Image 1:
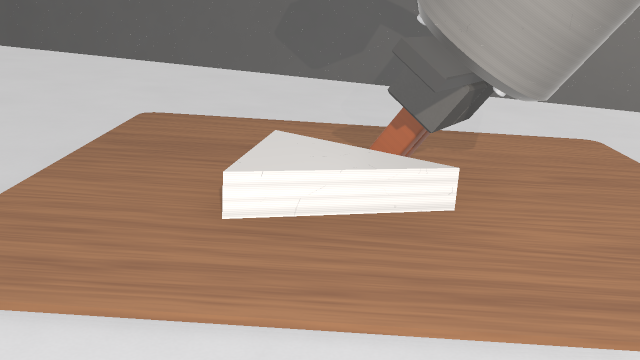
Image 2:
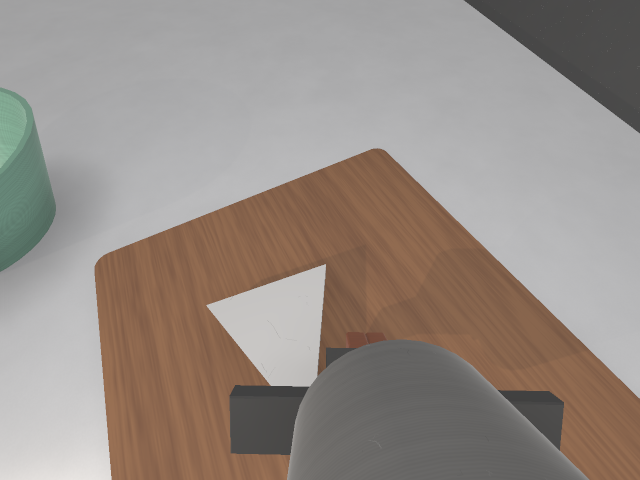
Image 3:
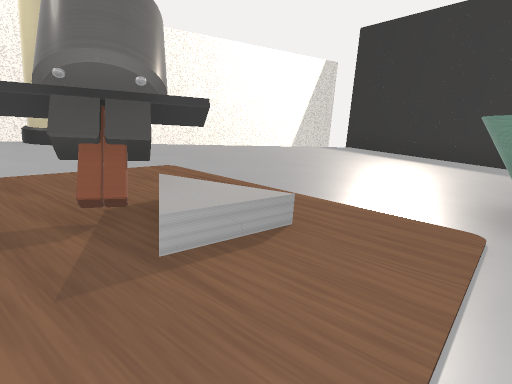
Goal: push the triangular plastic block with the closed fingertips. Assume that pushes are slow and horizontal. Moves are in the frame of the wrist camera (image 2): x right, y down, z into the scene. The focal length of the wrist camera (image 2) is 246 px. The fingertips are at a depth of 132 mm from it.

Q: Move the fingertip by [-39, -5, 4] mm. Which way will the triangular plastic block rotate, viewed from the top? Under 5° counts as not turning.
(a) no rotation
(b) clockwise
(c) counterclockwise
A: a

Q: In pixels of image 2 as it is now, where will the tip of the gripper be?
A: [293, 329]
